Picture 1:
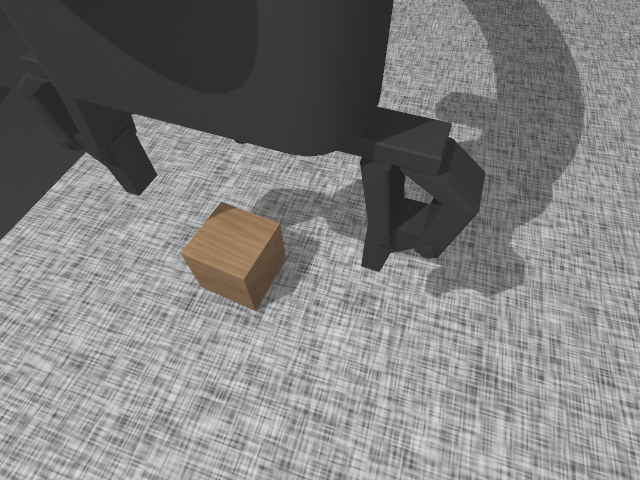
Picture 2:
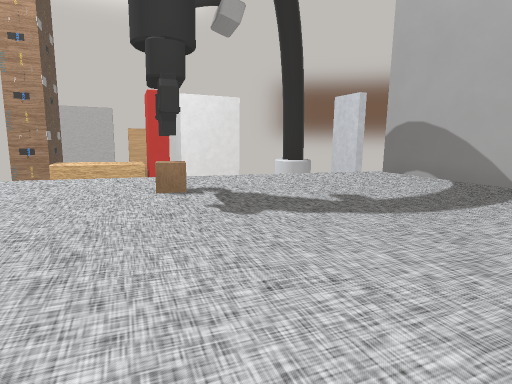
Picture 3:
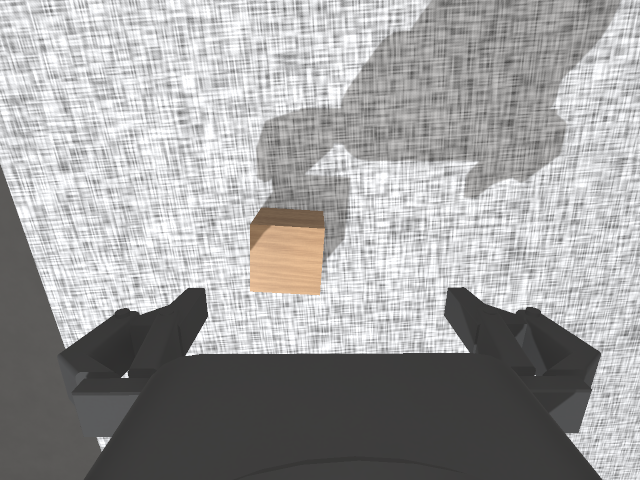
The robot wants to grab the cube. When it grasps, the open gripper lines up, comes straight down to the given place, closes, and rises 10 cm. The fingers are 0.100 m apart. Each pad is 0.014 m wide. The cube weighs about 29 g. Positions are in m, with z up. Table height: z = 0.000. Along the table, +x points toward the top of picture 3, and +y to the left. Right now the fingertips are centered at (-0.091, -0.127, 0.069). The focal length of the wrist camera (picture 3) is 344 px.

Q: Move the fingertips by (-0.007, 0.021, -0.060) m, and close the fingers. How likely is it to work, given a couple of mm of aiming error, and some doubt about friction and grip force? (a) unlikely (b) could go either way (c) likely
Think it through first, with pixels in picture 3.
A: Open fingertips: (202, 263) and (372, 263)
Their height above the table: 0.009 m
Way in: clear.
The fingers overlap it by 0.027 m from their tips.
Width at the pads: 0.036 m
Once gripped, the pads press on it head-on.
Weight: about 29 g
Center of mass: (289, 248), 0.015 m horizontally from the middle of where it's gripped
The pads can hold that.
Answer: c
